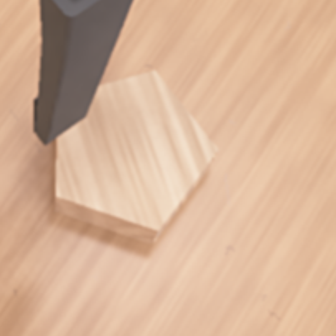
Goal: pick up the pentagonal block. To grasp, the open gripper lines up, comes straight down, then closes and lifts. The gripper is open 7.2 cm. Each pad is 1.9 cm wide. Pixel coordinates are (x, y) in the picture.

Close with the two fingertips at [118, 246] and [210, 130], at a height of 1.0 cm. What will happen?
It's held firmly, and lifts cleanly.
